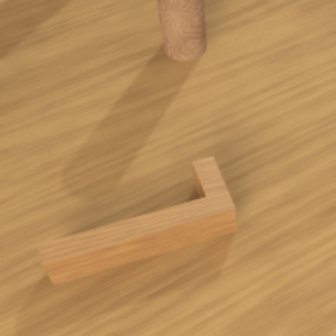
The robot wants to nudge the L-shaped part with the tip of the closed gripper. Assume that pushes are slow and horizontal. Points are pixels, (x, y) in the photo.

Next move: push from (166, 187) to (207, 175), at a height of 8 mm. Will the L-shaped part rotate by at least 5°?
Yes
